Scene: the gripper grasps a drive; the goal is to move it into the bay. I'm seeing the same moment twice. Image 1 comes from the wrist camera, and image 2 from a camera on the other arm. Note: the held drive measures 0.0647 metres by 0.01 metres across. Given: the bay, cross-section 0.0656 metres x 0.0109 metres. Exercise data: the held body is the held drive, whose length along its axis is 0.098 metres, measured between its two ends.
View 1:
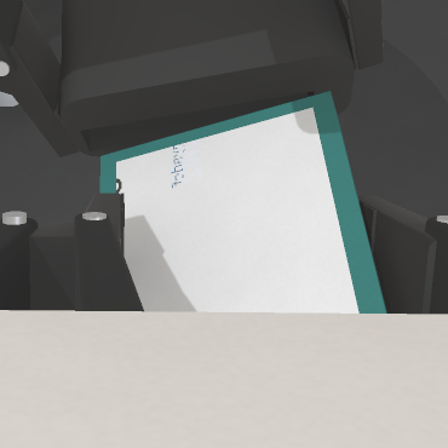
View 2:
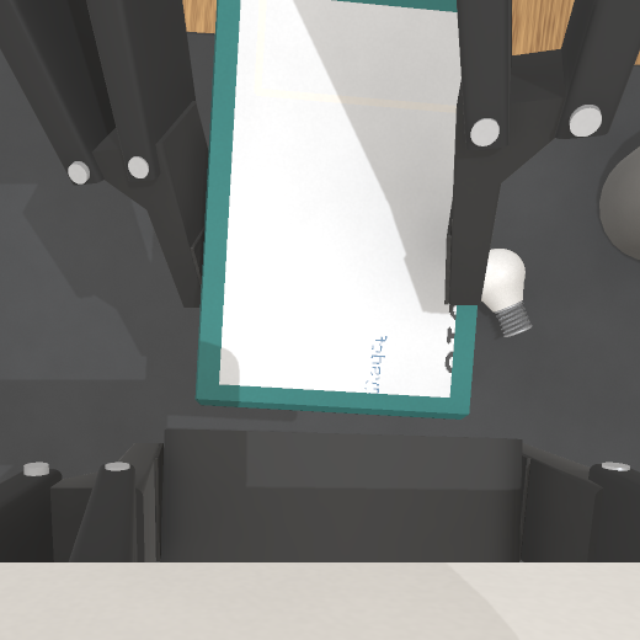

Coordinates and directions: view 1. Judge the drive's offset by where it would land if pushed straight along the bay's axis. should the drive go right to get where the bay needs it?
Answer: no
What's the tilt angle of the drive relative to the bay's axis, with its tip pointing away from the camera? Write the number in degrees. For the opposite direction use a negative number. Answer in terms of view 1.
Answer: +4
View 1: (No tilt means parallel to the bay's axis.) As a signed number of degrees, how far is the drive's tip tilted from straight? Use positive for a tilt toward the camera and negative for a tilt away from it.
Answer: -4°
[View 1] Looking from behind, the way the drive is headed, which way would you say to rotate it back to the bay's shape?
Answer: Clockwise.
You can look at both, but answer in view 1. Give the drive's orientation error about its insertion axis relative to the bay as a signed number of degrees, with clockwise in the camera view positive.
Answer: -12°
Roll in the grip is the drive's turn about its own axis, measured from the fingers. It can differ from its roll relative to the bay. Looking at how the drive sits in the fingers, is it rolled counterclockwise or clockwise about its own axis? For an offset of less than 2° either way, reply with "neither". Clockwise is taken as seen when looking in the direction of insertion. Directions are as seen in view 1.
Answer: counterclockwise
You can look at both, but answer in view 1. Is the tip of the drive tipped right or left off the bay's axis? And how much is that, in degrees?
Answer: 2° right
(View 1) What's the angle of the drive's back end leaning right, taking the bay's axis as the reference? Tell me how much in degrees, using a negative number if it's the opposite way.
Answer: -2
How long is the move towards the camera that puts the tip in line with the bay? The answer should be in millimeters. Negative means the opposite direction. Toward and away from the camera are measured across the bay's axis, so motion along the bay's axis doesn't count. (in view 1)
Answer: -2.0
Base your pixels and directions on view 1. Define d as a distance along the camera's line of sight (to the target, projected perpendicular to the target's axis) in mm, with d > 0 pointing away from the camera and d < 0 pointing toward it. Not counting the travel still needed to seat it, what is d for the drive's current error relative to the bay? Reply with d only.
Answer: -2.0
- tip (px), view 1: [213, 132]
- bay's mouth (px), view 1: [196, 122]
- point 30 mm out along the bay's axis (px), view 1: [207, 215]
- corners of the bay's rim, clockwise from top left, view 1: [80, 130], [314, 91], [313, 115], [90, 151]
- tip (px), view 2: [329, 412]
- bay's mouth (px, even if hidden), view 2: [346, 436]
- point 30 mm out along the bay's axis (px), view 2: [350, 313]
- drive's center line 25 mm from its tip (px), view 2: [335, 308]
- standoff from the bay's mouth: 5.7 mm
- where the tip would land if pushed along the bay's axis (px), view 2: [328, 435]
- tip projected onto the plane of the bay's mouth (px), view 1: [211, 116]
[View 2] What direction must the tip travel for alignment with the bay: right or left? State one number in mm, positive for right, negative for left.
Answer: +4.4
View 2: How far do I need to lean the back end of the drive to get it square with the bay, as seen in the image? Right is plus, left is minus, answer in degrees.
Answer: -2°
